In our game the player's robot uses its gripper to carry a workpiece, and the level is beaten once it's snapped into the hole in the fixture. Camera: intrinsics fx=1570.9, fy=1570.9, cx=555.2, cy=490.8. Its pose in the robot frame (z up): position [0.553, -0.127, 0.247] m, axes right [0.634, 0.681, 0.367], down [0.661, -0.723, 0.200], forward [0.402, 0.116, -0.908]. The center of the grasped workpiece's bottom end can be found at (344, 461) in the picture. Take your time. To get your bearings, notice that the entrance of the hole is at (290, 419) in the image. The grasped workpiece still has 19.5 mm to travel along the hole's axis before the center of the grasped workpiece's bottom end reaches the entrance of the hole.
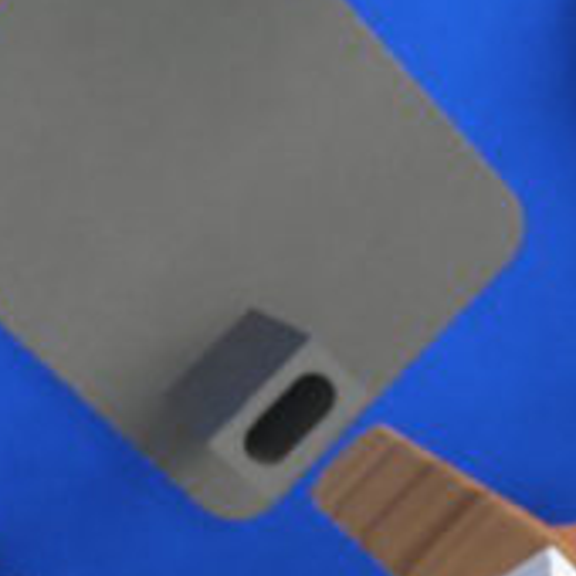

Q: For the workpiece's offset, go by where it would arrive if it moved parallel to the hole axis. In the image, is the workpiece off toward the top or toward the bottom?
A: Bottom
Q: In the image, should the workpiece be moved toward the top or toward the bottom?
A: Top
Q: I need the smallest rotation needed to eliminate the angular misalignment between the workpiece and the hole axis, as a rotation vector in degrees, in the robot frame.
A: [0, 0, 0]
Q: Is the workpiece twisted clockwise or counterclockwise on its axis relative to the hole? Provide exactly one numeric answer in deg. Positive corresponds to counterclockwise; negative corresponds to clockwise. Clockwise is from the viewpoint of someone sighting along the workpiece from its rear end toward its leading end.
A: 0.0
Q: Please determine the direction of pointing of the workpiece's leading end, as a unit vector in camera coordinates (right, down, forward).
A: [-0.37, -0.20, 0.91]
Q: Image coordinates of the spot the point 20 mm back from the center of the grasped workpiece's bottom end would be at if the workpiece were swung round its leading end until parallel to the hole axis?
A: (389, 495)
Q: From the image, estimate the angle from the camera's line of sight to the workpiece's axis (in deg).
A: 17.8
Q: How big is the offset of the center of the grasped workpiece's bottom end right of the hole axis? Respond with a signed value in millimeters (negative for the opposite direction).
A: +2.3
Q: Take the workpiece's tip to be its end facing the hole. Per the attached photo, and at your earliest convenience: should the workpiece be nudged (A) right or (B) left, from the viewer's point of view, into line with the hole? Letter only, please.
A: B
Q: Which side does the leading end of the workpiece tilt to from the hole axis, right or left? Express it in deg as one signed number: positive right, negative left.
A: 0.0
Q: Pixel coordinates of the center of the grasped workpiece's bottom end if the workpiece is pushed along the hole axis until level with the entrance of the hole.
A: (308, 434)
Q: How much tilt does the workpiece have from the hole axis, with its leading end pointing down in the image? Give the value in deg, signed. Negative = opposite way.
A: -0.2
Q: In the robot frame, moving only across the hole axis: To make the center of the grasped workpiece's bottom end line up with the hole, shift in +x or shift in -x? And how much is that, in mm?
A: 3.2 mm -x
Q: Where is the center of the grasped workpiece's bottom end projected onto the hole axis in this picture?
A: (325, 444)
